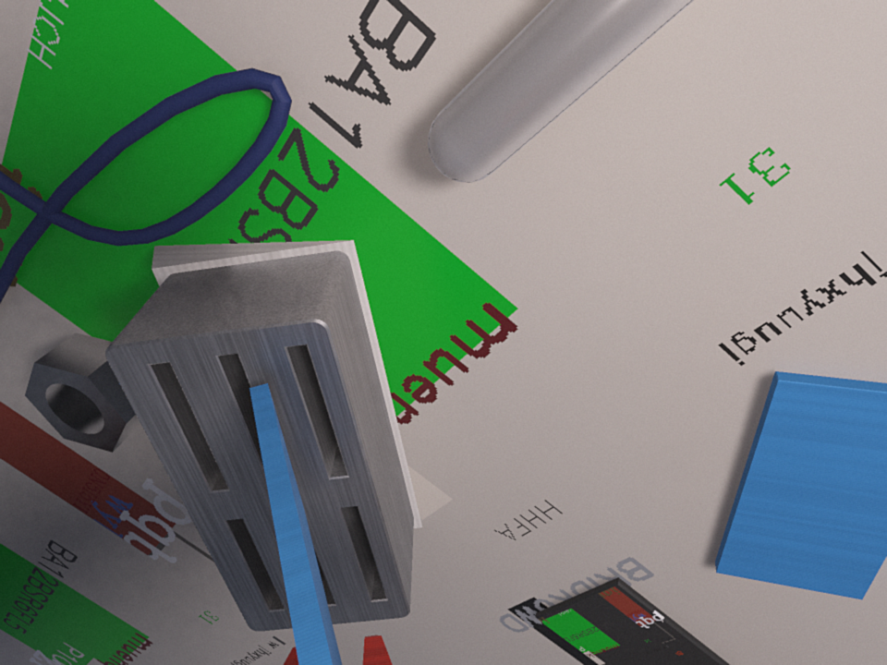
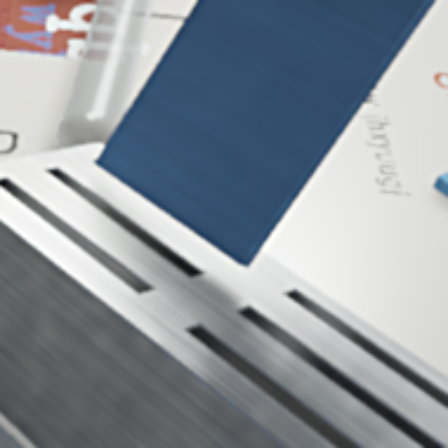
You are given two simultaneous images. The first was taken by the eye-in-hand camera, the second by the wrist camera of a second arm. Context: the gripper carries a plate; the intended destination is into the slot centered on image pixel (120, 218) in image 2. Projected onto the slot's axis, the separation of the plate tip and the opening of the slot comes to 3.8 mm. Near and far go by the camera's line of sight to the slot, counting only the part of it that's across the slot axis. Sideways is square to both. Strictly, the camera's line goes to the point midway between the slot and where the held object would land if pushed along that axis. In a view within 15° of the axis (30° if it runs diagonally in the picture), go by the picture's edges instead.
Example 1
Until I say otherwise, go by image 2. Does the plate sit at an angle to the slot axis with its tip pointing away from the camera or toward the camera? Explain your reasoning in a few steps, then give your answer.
If it were straight, the plate would be seen about 65° from end-on
It's seen about 84° from end-on
Its tail end leans 84 - 65 = 19° away from the camera, so its tip points toward the camera
Final answer: Toward
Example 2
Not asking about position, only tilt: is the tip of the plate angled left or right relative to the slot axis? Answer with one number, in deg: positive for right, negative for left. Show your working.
Tip at [166, 213]
30 mm back along its center line: [260, 72]
If it were straight, that would be at [232, 67]
The difference has a component of 29.4 px right
At about 5.9 px/mm, that's 29.4 / 5.9 = 5.0 mm
Its tail end leans asin(5.0 / 30) = 10° that way, so its tip points left
Final answer: -10
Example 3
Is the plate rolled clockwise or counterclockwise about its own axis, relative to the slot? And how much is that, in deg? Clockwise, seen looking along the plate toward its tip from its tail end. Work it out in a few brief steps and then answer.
Across its tip, its midline runs from [97, 165] to [243, 267]
Matched to the slot, that would run from [94, 164] to [246, 268]
So it's rolled about 3° clockwise
Final answer: Clockwise, 3°
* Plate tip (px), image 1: [278, 453]
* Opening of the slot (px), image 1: [254, 424]
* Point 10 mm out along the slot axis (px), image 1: [242, 455]
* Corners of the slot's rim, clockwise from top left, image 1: [217, 357], [237, 354], [287, 483], [270, 485]
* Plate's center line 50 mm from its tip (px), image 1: [321, 647]
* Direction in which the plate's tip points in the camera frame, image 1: [-0.36, -0.44, 0.82]
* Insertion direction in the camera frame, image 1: [-0.01, -0.52, 0.85]
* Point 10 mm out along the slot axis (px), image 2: [139, 173]
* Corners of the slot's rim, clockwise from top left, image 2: [44, 169], [58, 167], [204, 272], [190, 276]
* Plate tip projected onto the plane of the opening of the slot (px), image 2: [158, 231]
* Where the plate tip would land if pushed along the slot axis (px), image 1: [282, 441]
